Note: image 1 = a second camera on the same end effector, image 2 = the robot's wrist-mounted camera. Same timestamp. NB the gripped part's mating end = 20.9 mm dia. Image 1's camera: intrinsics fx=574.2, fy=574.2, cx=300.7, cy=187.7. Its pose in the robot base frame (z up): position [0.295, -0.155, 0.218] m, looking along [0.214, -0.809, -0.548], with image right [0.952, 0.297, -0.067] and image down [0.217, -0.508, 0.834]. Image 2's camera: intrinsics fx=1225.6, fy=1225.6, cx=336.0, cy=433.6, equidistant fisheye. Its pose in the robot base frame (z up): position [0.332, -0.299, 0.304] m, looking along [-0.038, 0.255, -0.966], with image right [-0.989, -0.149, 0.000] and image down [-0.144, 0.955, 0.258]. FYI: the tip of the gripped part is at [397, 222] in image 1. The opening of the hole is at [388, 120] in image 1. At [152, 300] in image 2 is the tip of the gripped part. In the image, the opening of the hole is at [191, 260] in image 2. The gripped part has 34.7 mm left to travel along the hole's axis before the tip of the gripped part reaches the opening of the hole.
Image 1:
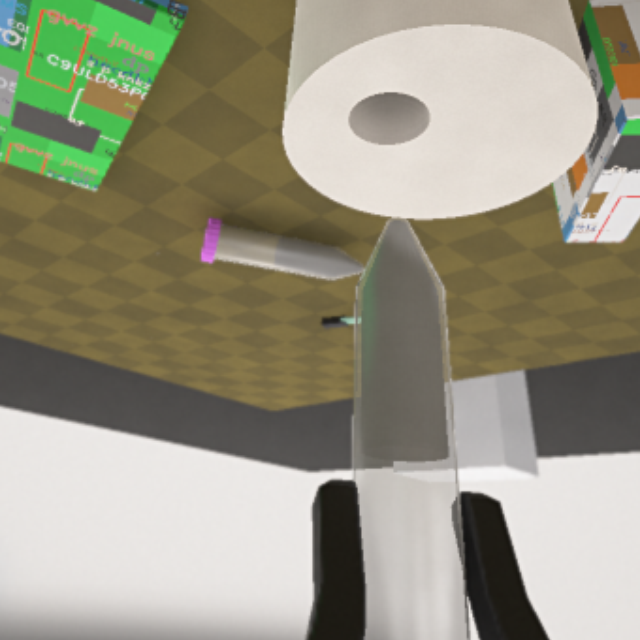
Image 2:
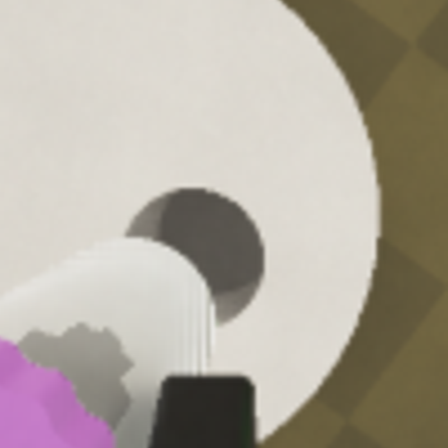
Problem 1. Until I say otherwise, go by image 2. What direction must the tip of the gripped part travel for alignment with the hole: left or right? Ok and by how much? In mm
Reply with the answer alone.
Right, 1.3 mm

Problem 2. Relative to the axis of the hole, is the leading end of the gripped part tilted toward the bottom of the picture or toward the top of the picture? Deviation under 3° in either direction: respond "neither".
neither

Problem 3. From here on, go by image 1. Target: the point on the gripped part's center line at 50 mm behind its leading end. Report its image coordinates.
[403, 430]

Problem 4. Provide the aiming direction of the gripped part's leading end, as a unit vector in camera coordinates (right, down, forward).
[0.07, -0.83, 0.55]

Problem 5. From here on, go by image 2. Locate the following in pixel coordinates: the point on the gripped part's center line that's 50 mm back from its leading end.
[75, 381]

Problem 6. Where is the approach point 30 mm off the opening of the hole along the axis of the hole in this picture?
[166, 286]

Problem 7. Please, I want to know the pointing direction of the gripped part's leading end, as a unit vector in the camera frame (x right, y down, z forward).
[0.00, -0.26, 0.97]

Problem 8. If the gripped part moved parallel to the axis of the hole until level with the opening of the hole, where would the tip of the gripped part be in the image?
[183, 268]

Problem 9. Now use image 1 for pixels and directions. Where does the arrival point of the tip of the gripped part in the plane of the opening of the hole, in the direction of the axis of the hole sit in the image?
[394, 118]
